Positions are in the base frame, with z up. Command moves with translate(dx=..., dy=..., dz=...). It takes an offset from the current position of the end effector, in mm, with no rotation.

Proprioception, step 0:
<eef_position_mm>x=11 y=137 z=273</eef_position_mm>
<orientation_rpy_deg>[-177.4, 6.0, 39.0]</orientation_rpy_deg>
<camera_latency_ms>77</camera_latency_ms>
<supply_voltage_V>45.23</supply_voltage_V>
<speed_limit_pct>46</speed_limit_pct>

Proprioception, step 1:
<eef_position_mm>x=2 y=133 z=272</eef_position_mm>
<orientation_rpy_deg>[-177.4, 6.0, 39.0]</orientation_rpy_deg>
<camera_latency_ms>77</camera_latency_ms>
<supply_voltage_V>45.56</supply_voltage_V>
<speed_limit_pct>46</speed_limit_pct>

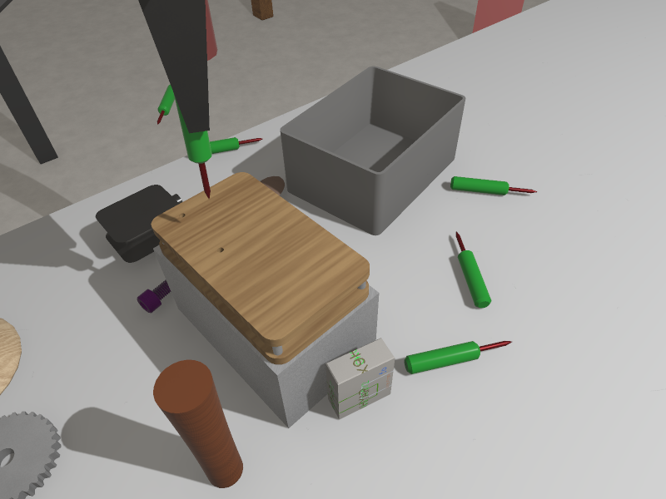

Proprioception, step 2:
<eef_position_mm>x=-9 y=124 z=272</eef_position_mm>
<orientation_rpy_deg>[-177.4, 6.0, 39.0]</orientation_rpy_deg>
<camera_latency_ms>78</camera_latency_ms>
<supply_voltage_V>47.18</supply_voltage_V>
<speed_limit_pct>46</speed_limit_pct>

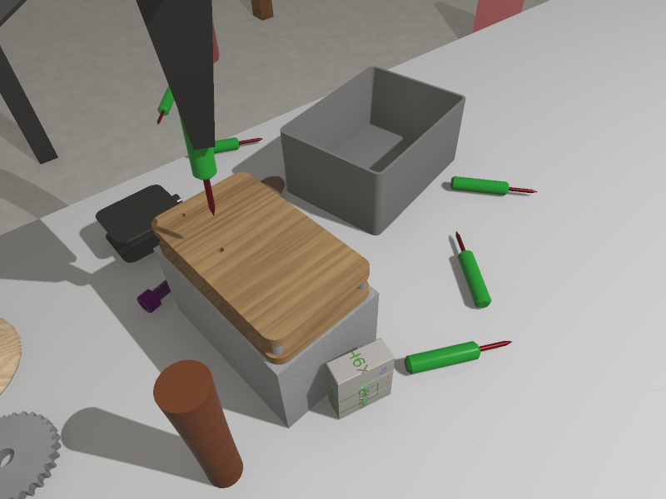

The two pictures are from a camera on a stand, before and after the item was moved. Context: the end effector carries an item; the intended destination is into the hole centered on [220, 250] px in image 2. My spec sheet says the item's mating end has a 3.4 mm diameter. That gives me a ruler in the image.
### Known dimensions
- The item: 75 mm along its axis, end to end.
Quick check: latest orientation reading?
[-177.4, 6.0, 39.0]
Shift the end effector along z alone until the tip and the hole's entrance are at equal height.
translate(dx=0, dy=0, dz=-27)
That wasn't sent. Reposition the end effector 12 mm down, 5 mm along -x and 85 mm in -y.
translate(dx=-5, dy=-85, dz=-12)
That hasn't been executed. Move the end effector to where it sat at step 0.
translate(dx=20, dy=13, dz=1)
